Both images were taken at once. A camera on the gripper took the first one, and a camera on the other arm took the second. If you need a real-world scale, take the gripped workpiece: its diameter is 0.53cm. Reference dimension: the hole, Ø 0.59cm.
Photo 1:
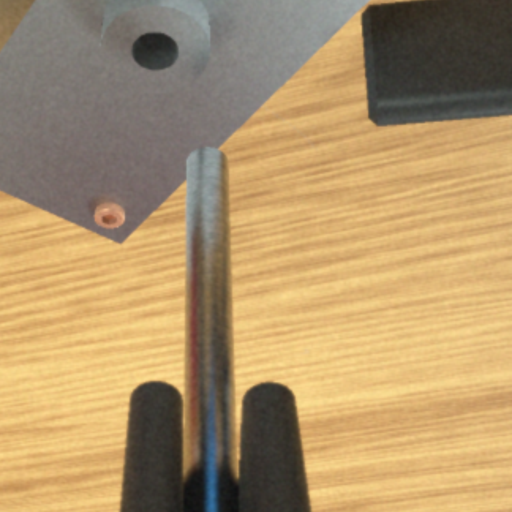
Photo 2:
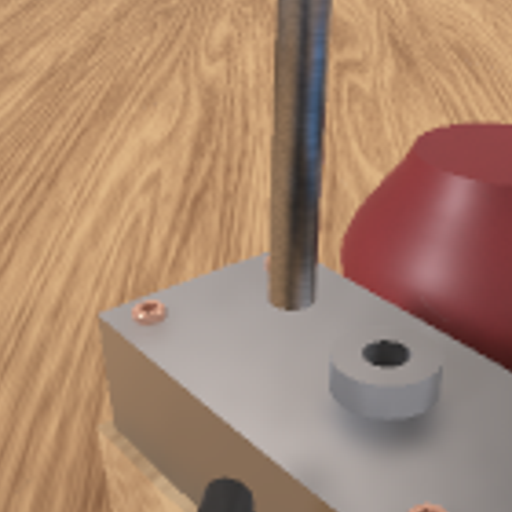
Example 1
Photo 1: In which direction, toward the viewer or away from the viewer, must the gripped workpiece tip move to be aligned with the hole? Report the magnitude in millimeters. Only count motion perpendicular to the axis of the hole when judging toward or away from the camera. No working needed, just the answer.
9.6 mm toward
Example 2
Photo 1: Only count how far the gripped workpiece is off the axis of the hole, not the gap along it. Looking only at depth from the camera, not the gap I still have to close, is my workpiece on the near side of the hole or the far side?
It's on the far side.
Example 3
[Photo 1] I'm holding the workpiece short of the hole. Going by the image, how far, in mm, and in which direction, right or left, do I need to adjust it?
6.8 mm, left
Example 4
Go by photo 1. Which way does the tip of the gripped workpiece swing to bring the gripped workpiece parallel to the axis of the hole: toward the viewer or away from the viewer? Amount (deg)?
2° toward
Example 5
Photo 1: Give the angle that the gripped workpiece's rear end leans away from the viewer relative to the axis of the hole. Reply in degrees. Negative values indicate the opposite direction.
-2
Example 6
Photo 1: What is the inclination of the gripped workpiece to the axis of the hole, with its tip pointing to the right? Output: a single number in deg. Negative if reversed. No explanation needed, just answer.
0
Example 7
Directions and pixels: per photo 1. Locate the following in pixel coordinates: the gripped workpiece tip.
[207, 163]
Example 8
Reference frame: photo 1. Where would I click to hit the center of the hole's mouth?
[155, 51]
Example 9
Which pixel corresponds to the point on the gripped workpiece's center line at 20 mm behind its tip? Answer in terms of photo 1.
[208, 284]
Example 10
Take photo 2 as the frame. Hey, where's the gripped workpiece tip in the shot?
[291, 298]
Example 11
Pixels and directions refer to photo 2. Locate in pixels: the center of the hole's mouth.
[386, 353]
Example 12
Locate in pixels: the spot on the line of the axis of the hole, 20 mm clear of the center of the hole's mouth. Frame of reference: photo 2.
[394, 199]
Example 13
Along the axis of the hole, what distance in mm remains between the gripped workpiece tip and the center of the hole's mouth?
9.7 mm
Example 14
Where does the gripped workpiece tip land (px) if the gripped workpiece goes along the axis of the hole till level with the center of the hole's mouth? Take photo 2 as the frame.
[293, 371]
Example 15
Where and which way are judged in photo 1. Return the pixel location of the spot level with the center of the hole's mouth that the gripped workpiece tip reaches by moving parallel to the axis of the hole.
[207, 110]
